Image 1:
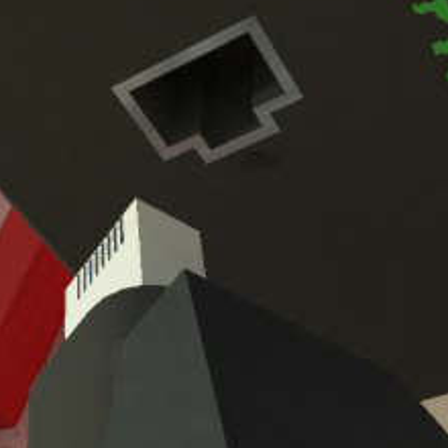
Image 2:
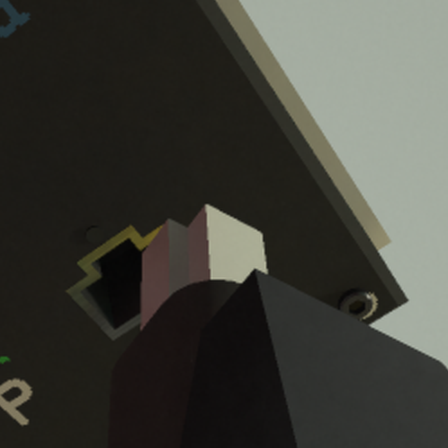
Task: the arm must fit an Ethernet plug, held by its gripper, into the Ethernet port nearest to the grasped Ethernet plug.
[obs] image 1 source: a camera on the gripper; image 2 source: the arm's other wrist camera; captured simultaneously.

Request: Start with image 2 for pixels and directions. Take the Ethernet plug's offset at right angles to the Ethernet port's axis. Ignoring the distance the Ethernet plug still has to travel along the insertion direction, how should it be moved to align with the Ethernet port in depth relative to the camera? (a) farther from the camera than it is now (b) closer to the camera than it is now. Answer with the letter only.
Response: a
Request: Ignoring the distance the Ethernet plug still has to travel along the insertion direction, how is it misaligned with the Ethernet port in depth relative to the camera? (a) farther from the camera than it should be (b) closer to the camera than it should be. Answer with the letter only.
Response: b
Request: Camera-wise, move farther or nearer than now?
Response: Farther
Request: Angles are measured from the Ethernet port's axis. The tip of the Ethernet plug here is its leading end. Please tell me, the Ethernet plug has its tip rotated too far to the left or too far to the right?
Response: Too far to the right.
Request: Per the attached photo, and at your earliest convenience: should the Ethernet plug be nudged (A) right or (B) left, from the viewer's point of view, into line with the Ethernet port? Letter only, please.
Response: B
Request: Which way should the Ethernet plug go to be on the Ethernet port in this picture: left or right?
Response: left
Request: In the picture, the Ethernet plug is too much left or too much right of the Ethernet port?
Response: Too much right
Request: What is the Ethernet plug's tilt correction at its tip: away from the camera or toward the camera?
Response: The tip needs 4° away from the camera.
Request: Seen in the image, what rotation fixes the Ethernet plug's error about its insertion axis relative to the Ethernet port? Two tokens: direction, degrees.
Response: clockwise 24
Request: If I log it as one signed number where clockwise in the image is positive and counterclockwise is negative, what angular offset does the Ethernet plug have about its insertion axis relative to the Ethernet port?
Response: -24°
